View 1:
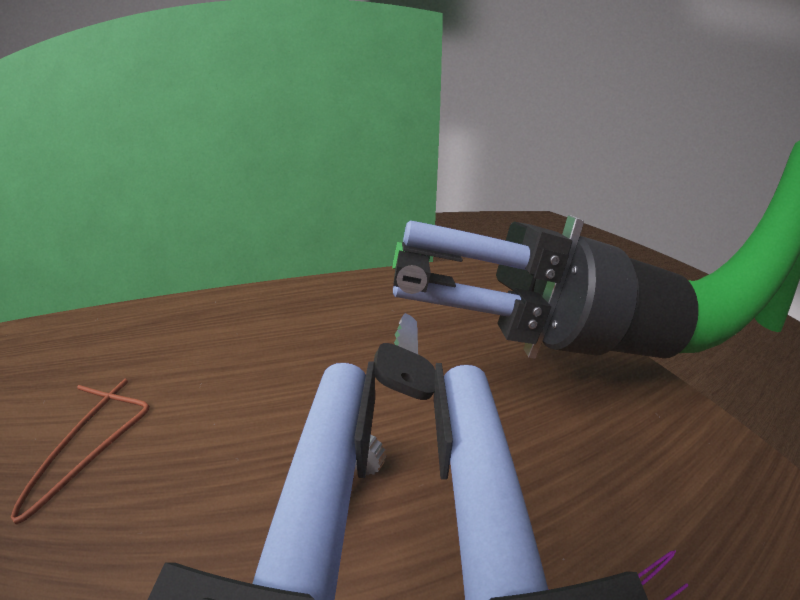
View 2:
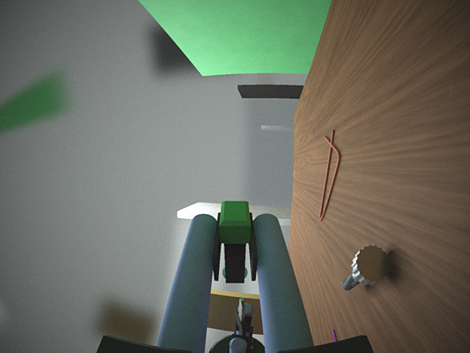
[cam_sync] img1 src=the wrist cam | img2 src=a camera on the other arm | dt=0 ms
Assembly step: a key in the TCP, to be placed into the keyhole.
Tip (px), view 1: (406, 316)
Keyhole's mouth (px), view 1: (411, 279)
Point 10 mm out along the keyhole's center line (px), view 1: (411, 287)
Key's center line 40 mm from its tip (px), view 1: (405, 375)
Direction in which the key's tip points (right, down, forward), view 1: [0.02, -0.38, 0.92]
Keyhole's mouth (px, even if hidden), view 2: (235, 272)
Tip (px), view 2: (241, 299)
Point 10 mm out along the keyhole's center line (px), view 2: (235, 282)
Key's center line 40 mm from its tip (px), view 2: (240, 325)
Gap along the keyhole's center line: 30.6 mm
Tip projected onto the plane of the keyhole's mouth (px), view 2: (243, 270)
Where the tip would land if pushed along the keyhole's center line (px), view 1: (407, 288)
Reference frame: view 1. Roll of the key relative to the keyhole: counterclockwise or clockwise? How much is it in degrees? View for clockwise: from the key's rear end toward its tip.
Clockwise, 14°
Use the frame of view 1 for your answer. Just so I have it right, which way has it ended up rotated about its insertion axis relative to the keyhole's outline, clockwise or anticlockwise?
Clockwise
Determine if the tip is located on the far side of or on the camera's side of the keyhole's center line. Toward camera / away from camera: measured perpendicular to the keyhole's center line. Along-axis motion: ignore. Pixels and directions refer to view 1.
Far side
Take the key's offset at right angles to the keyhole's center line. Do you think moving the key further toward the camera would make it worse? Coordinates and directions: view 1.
No
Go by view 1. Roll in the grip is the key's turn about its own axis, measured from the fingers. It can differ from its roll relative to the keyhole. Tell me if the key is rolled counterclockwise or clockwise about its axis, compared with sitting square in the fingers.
Clockwise
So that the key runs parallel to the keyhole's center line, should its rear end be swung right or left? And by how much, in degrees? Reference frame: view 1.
0°
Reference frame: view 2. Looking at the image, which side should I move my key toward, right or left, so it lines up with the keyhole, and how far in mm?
Left, 4.5 mm
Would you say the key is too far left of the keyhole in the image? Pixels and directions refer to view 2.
No
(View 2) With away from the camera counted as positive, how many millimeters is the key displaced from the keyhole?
1.4 mm
